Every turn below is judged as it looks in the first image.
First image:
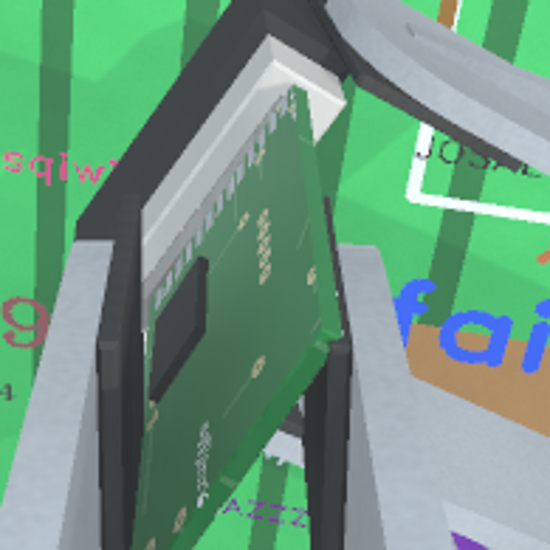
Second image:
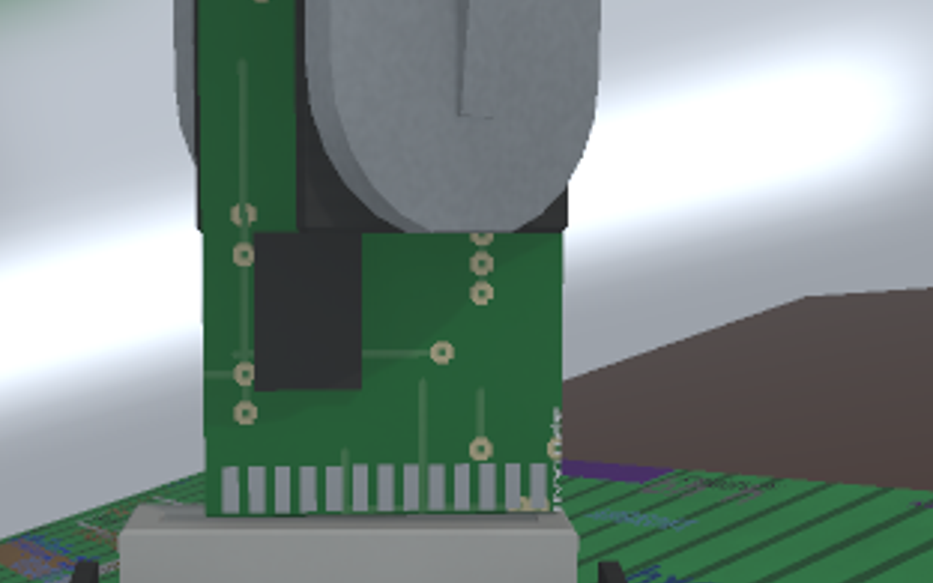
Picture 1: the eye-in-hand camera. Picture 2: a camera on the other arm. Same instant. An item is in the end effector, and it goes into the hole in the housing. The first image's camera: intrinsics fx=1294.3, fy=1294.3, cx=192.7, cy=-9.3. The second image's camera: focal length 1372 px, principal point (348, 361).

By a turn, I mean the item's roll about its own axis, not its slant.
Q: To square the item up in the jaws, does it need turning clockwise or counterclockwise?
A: Counterclockwise
